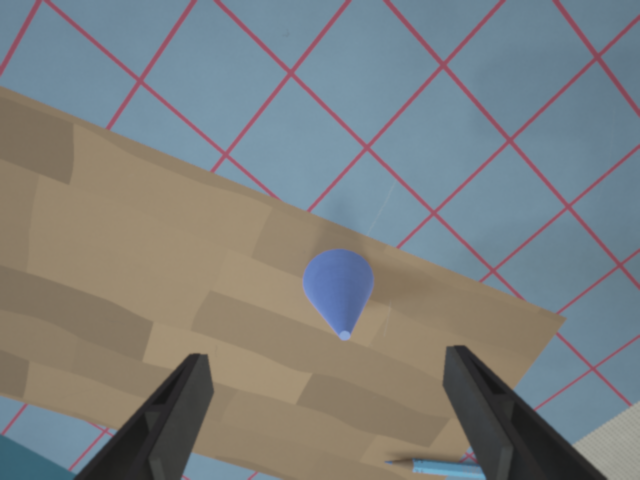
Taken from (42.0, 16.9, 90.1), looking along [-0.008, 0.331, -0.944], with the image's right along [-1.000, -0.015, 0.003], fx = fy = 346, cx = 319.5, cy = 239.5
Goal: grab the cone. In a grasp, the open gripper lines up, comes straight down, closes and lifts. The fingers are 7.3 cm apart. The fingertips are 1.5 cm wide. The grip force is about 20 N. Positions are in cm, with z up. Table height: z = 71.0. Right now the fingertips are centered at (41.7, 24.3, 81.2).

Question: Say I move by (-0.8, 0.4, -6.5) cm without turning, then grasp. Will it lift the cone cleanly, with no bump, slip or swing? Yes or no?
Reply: No

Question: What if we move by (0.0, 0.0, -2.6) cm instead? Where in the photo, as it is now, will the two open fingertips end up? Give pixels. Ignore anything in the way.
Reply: (231, 326) and (420, 320)

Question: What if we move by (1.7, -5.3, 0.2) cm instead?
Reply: (125, 210) and (408, 200)

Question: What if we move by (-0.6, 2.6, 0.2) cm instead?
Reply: (235, 438) and (453, 431)

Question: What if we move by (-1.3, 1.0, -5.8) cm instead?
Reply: (275, 306) and (426, 301)

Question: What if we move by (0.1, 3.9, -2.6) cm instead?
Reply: (236, 405) and (408, 400)

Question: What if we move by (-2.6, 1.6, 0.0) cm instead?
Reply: (295, 412) and (516, 405)

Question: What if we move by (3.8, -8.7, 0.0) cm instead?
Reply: (14, 65) and (329, 53)

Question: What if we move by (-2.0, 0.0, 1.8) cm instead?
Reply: (267, 420) and (543, 412)
